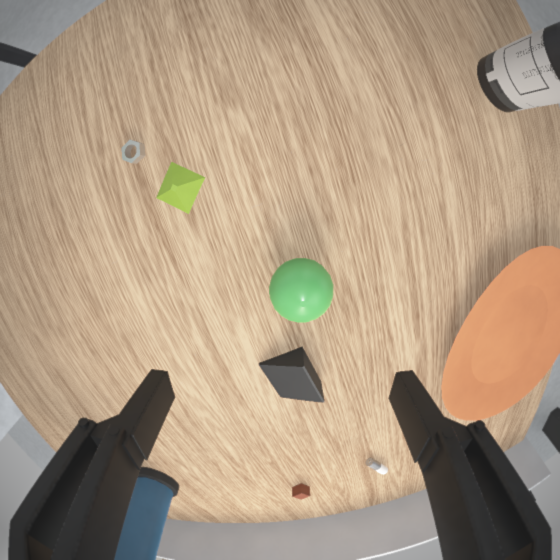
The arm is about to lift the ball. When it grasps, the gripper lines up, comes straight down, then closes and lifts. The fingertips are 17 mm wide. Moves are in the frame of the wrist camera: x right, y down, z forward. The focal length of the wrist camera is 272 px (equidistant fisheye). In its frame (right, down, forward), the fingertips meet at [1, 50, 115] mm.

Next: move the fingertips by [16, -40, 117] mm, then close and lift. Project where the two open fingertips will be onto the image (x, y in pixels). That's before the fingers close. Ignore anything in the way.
[238, 291] and [357, 291]

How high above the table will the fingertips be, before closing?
13 mm

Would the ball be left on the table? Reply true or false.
false

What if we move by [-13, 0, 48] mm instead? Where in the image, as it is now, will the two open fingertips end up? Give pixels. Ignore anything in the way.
[180, 356] and [342, 359]

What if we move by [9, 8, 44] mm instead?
[212, 372] and [377, 371]

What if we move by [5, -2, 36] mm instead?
[201, 360] and [376, 360]
